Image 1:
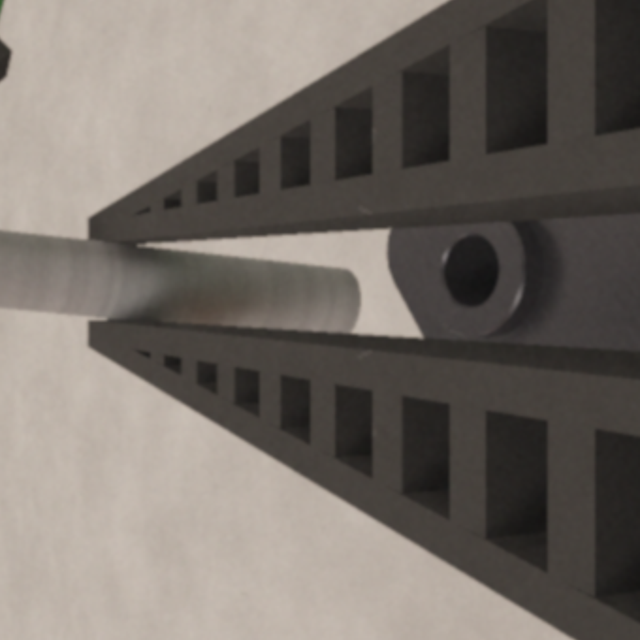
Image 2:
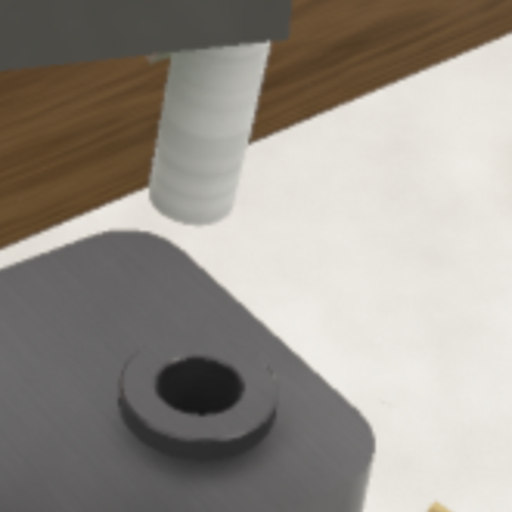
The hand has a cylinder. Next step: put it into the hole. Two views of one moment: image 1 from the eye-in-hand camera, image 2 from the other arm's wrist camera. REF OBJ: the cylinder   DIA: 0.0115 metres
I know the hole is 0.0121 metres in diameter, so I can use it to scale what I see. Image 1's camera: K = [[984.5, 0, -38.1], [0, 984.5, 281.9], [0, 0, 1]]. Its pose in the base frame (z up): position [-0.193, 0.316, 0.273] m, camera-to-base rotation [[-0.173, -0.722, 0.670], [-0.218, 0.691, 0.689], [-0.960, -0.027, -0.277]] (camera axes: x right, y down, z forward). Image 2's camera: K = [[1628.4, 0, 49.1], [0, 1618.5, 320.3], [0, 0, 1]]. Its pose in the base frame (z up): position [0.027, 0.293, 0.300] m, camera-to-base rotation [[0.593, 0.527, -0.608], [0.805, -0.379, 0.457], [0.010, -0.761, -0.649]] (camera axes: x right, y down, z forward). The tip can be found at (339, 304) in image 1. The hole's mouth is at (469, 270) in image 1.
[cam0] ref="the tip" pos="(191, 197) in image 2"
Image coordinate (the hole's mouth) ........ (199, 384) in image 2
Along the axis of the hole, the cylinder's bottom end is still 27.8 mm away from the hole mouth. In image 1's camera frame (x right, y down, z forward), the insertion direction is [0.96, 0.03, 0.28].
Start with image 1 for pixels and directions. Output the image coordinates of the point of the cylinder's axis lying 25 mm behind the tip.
(191, 288)
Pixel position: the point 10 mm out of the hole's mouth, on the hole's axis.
(419, 268)
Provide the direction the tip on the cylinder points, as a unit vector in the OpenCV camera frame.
[0.98, 0.10, 0.19]
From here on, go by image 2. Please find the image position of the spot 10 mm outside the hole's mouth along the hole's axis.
(204, 330)
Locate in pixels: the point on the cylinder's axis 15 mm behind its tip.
(208, 107)
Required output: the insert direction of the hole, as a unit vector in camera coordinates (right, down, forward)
[-0.01, 0.76, 0.65]
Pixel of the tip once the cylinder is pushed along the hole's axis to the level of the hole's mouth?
(178, 353)
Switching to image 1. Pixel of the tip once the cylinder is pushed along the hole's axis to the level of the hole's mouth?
(483, 307)
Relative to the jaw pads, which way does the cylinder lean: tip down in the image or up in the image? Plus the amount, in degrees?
6° down
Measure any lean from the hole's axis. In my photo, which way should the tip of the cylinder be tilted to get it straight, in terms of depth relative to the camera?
Away from the camera
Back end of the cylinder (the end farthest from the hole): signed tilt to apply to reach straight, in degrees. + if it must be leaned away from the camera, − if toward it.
-5°
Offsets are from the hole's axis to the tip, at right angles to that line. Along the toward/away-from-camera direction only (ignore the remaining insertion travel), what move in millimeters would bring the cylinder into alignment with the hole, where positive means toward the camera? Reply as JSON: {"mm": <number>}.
{"mm": -3.4}
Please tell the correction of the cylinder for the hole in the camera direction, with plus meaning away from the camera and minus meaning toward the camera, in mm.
+3.4 mm
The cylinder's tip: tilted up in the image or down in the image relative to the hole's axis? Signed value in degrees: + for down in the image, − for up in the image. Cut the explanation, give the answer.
+4
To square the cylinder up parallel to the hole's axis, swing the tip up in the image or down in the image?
Up
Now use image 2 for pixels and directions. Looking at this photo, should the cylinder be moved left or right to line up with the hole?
It should be moved right.
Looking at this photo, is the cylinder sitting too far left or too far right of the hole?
It's sitting too far left.
